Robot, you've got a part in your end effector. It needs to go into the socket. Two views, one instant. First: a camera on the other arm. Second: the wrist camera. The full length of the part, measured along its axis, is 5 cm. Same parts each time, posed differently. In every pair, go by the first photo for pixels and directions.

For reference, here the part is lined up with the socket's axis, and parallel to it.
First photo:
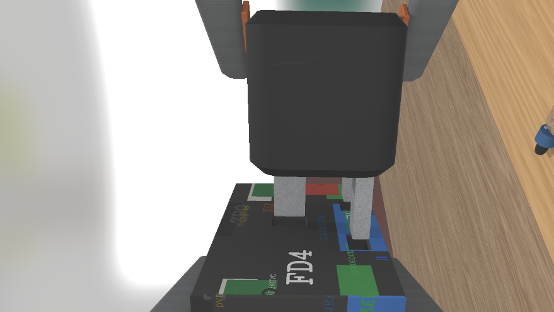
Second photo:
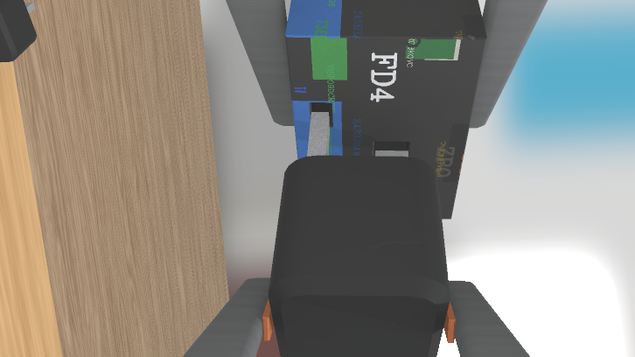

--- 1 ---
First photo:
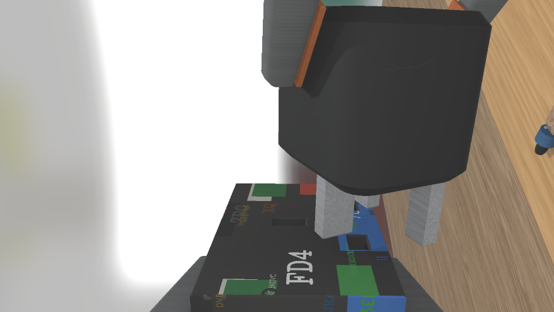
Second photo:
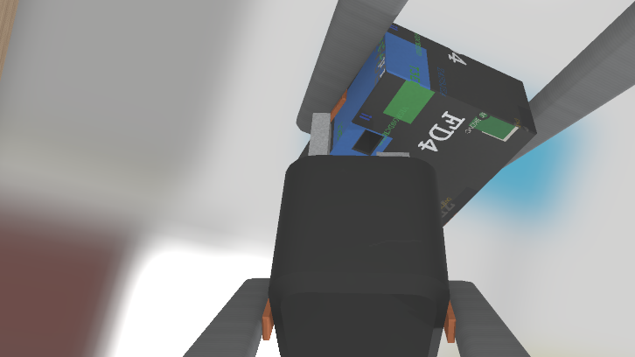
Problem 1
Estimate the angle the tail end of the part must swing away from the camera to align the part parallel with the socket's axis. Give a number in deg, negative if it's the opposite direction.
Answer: 1
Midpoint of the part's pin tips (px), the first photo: [359, 227]
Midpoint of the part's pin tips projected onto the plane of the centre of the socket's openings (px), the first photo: [358, 237]
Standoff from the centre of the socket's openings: 2.9 mm

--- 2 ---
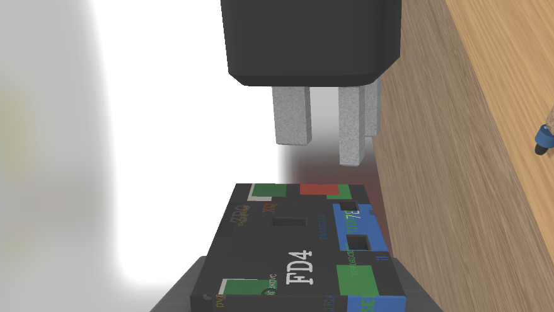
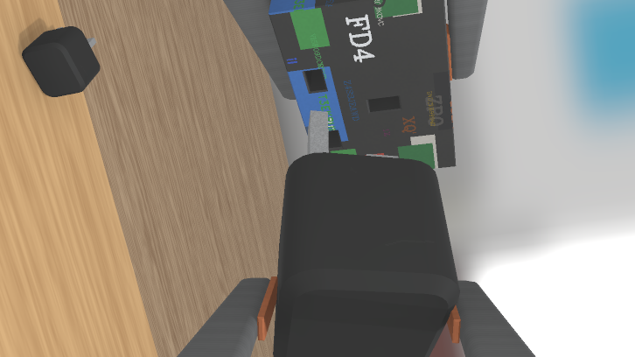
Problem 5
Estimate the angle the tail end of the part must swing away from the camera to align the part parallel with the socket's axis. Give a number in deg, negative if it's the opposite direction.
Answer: 1
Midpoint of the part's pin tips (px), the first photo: [323, 144]
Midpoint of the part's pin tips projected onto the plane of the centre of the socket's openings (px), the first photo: [320, 227]
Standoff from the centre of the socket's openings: 22.2 mm
